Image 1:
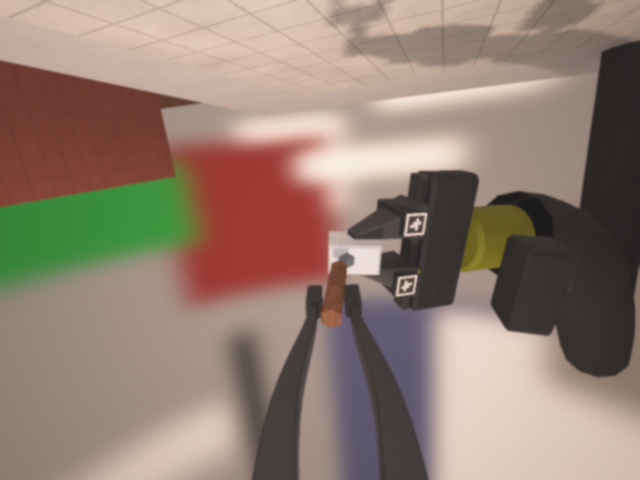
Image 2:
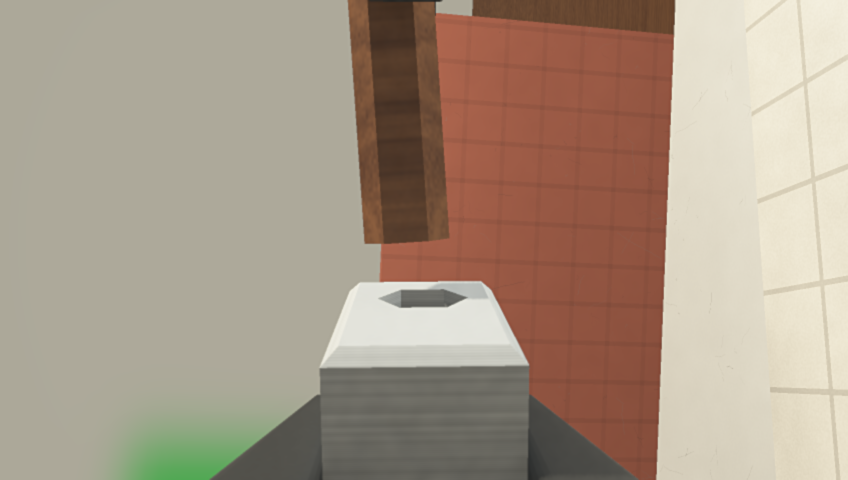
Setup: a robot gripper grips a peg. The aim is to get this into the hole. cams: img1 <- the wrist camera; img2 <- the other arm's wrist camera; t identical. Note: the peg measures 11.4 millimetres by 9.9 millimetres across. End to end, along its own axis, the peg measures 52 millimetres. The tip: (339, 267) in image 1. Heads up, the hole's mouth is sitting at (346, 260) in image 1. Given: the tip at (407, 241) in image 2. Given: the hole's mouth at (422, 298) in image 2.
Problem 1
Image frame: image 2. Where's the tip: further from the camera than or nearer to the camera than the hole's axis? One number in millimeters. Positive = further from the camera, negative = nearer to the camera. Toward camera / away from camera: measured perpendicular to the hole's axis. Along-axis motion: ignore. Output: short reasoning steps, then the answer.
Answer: Image 2: tip at (407, 241), hole at (422, 298)
Image 1: tip at (339, 267), hole at (346, 260)
Let g be the gap along the axis, d the offset away from image 2's camera, and s the offset to the right in image 2
s ≈ -2.0 mm
In image 2 it looks 7.6 mm out along the axis: 0.97 g + 0.23 d = 7.6
In image 1 it looks -5.2 mm across the axis (right is positive): -0.99 d + 0.17 s = -5.2
Solving: g = 6.7 mm, d = 4.9 mm
So: +4.9
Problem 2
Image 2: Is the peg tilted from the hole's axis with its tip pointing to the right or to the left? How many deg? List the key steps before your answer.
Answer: Tip at (407, 241)
30 mm back along its center line: (391, 15)
If it were straight, that would be at (404, 9)
The difference has a component of 13.4 px to the left
At about 7.69 px/mm, that's 13.4 / 7.69 = 1.7 mm
Its tail end leans asin(1.7 / 30) = 3° that way, so its tip points to the right
So: right, 3 degrees
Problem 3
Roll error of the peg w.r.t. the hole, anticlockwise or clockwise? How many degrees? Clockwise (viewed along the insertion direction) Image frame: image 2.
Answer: 0 degrees
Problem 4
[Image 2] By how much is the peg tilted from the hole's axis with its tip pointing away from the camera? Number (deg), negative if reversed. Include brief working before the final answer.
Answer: Tip at (407, 241)
30 mm back along its center line: (391, 15)
If it were straight, that would be at (404, 9)
The difference has a component of 4.3 px further from the camera
At about 1.32 px/mm, that's 4.3 / 1.32 = 3.3 mm
Its tail end leans asin(3.3 / 30) = 6° that way, so its tip points nearer to the camera
So: -6
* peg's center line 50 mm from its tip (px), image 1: (331, 316)
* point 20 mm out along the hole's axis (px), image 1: (348, 274)
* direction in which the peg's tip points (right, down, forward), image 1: [0.14, -0.41, 0.90]
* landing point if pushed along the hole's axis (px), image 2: (407, 289)
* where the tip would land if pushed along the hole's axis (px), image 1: (338, 263)
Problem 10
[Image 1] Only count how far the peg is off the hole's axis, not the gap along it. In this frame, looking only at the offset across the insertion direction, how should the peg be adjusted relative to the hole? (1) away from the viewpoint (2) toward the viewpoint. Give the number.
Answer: 2
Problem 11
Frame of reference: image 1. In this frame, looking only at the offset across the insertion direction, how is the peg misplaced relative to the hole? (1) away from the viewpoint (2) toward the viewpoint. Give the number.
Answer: 1
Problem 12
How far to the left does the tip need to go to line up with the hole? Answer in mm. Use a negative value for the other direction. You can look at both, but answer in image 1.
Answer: -5.2
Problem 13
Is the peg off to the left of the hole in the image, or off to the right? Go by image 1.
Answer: It's off to the left.
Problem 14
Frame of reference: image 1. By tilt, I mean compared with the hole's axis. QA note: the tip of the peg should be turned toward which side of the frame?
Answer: Left
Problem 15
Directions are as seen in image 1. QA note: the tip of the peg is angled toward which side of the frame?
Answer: Right
